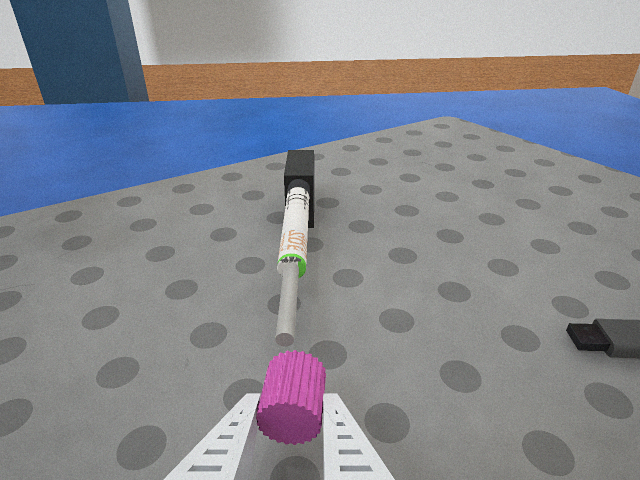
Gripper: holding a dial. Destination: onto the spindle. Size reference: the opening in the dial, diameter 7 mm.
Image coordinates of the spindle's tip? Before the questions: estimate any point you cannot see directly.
[284, 339]
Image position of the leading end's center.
[296, 371]
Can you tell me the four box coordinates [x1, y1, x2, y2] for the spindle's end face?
[275, 332, 294, 346]
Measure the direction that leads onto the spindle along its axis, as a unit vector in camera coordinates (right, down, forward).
[0.00, -0.54, 0.84]
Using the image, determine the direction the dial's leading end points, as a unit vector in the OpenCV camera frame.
[0.08, -0.51, 0.86]
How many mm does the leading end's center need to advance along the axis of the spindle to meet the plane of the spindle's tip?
16.4 mm
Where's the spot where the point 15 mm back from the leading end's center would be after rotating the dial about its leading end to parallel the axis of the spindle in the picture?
[294, 412]
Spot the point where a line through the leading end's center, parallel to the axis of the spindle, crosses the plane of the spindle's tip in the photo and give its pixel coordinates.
[299, 334]
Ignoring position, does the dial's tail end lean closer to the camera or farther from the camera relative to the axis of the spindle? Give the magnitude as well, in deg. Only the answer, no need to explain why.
closer, 1 degree
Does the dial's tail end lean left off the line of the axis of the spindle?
yes
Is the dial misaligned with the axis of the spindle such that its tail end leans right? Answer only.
no
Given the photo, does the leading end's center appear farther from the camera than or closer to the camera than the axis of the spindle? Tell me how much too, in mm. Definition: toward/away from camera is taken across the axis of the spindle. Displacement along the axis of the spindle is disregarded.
closer, 3.2 mm
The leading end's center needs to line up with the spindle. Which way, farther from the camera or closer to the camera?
farther
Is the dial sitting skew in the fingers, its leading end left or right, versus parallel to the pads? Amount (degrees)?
right, 4 degrees
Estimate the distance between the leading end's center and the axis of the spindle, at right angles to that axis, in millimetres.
5.7 mm
